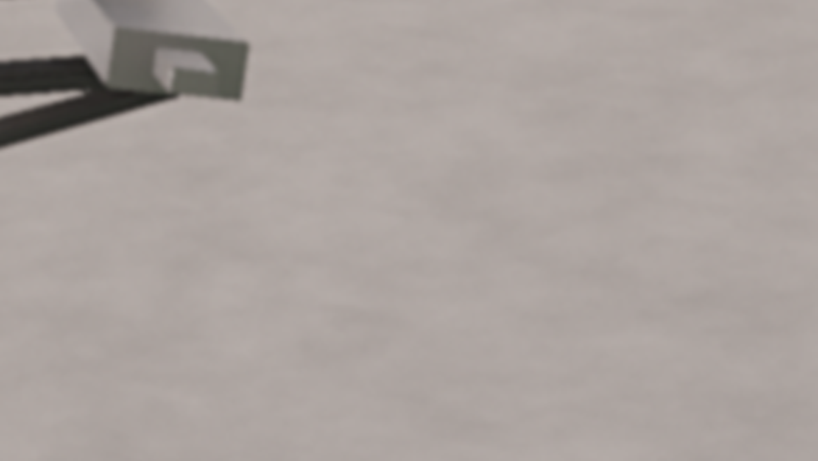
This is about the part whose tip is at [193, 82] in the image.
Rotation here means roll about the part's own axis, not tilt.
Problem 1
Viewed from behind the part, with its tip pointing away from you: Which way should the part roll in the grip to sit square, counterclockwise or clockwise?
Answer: clockwise

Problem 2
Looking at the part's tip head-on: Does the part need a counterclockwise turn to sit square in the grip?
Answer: yes

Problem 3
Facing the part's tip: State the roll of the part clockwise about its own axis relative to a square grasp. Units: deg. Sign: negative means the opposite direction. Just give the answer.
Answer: 11
